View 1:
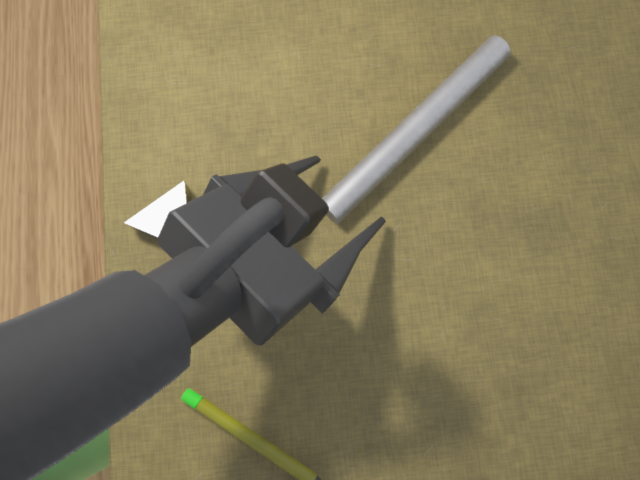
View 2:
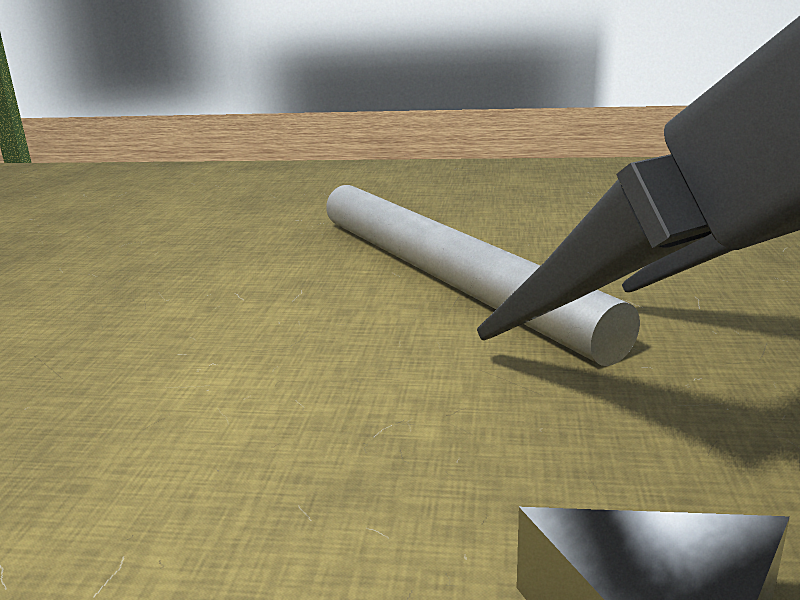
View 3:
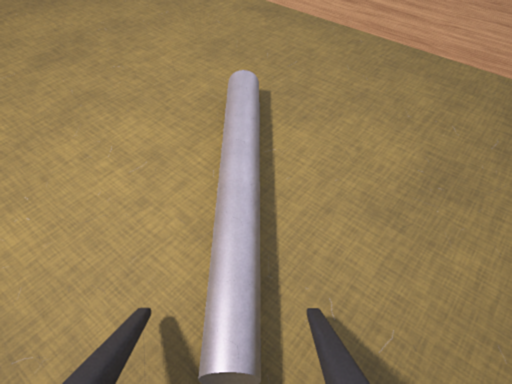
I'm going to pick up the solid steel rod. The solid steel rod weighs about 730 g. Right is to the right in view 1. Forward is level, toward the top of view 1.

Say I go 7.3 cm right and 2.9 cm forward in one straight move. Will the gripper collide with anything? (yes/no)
yes
